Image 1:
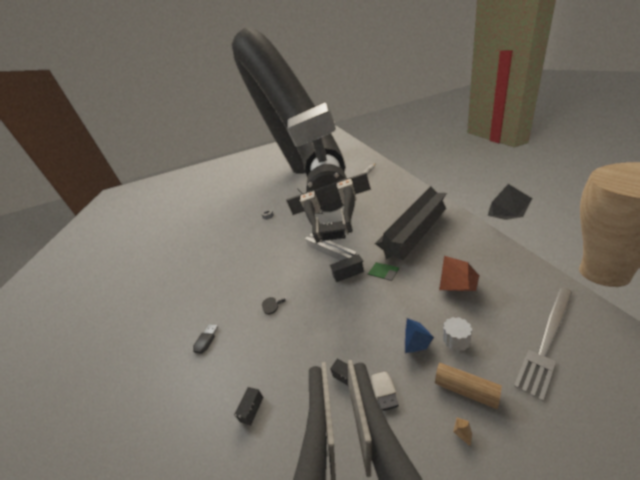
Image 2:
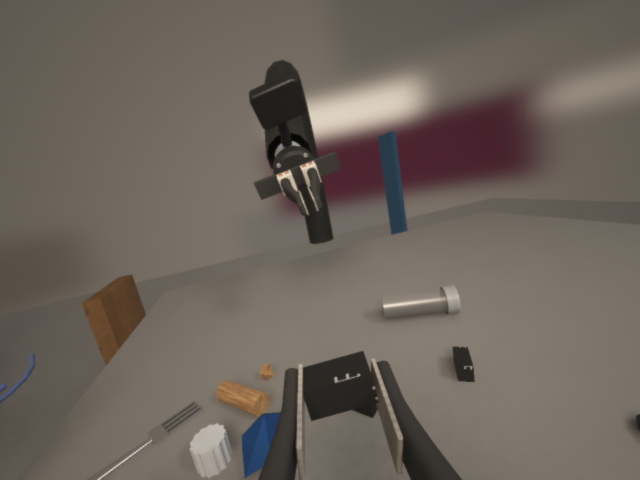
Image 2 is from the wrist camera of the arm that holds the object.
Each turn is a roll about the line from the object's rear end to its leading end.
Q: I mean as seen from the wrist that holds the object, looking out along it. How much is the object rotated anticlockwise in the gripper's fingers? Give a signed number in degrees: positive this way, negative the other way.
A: 12

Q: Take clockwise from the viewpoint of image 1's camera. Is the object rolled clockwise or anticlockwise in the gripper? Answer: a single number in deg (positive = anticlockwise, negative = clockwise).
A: -12

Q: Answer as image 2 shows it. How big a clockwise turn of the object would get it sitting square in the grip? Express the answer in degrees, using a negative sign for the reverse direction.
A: 12

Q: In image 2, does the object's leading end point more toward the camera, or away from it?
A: away

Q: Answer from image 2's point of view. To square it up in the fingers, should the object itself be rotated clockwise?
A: yes
